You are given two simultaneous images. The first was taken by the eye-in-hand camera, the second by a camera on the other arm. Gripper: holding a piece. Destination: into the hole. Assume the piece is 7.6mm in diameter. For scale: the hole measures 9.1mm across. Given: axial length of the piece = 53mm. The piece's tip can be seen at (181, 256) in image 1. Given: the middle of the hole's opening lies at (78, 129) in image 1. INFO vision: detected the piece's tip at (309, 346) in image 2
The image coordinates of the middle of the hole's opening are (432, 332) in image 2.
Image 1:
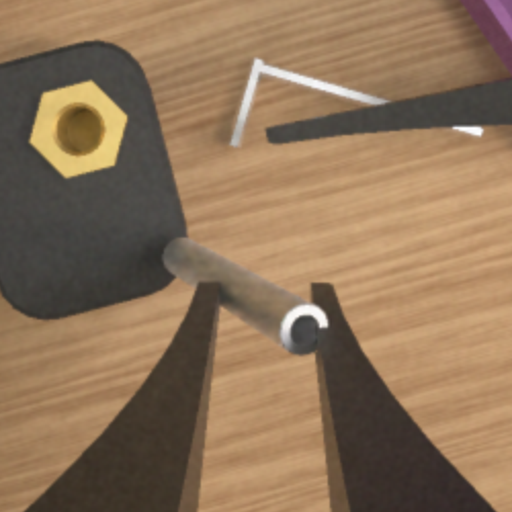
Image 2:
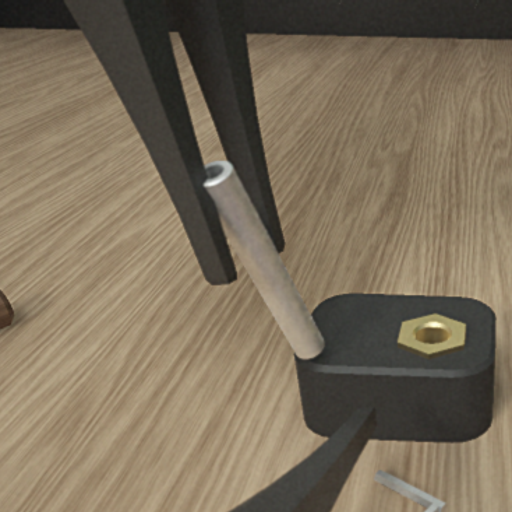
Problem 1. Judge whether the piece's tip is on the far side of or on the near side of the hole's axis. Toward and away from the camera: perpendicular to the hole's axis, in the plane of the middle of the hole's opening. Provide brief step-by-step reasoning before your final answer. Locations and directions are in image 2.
Tip at (309, 346), hole at (432, 332)
Gap along the axis ≈ 3.2 mm
Pushed straight in, it lands at (311, 357)
Its miss has a component of 15.1 px to the near side
Scale that way ≈ 2.11 px/mm
Offset = 15.1 / 2.11 = 7.2 mm
So: near side
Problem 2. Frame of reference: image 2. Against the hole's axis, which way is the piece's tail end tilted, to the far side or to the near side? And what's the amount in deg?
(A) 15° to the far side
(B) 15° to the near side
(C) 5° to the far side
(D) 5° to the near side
B
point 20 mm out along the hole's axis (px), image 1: (65, 126)
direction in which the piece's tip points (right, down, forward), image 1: [-0.33, -0.12, 0.94]
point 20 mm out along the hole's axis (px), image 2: (431, 265)
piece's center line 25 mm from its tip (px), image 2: (270, 275)
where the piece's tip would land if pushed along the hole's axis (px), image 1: (181, 254)
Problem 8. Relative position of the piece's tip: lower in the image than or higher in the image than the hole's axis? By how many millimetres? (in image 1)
lower, 24.9 mm
